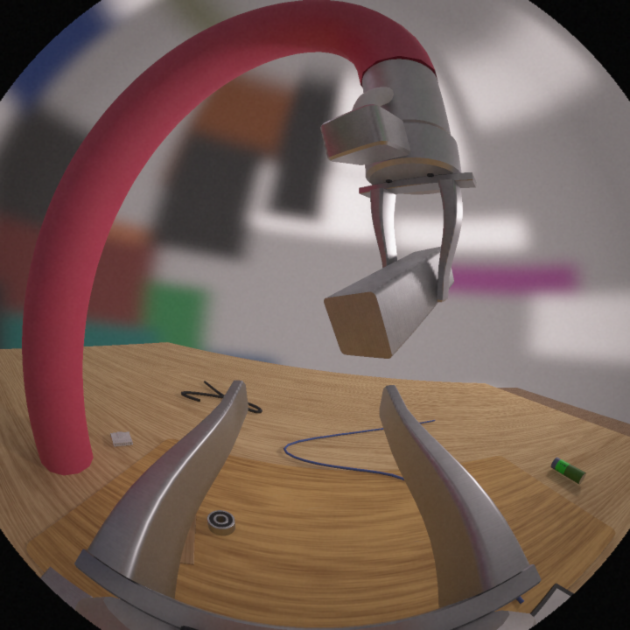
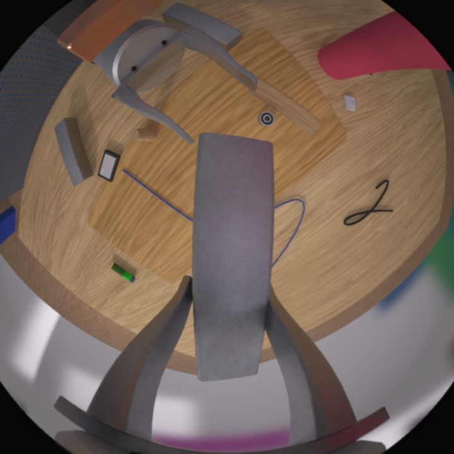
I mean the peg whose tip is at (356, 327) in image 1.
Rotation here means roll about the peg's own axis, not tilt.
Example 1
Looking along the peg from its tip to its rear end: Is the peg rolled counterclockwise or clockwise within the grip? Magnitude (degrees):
counterclockwise, 12°
